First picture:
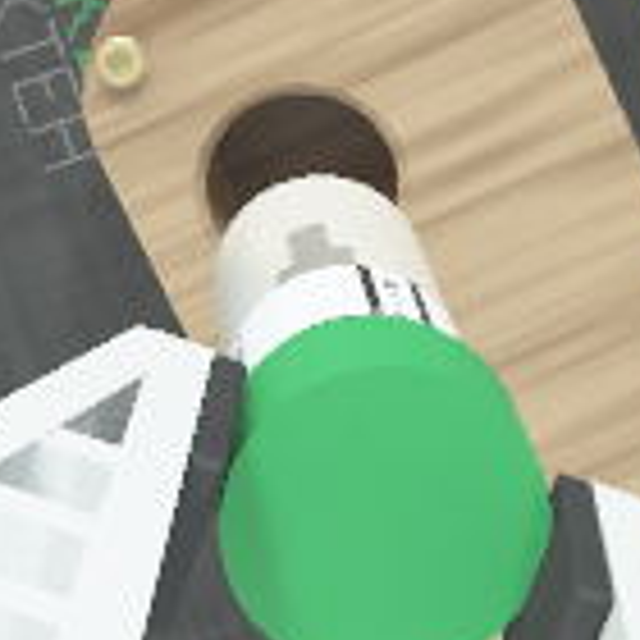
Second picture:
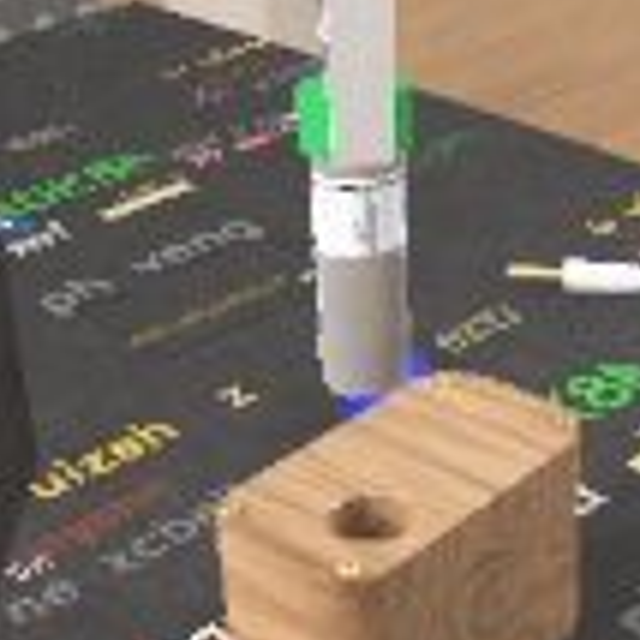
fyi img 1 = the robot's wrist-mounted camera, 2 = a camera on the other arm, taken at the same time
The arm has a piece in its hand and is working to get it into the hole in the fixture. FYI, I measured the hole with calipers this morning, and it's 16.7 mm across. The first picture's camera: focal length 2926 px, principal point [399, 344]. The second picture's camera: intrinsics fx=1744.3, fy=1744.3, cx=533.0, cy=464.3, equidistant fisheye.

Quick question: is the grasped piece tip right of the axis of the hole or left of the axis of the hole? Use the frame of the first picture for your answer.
Right
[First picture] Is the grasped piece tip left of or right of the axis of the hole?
Right
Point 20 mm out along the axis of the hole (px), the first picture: [299, 242]
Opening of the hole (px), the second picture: [373, 514]
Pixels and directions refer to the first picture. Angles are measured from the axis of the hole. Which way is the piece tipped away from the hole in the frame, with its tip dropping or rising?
rising
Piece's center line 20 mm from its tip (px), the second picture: [361, 279]
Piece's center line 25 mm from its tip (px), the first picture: [344, 370]
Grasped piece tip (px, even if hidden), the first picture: [318, 275]
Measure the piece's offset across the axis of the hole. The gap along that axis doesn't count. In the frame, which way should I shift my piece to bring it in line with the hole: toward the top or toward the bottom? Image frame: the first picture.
top
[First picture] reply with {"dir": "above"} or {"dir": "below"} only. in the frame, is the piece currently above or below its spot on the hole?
{"dir": "below"}
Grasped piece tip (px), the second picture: [366, 380]
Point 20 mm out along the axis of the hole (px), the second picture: [368, 424]
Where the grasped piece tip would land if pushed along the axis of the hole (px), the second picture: [373, 509]
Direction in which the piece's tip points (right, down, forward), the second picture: [0.01, 0.89, 0.46]
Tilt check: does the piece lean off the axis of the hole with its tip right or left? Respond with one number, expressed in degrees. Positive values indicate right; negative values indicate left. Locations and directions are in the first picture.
-4
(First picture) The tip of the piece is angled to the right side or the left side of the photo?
It is angled to the left side.
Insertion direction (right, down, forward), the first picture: [-0.02, -0.26, 0.97]
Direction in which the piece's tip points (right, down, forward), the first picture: [-0.10, -0.28, 0.95]
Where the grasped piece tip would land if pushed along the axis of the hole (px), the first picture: [320, 199]
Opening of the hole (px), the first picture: [302, 190]
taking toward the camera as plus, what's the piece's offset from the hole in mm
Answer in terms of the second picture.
-2 mm
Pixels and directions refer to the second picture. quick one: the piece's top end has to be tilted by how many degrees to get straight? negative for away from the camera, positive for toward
+5°
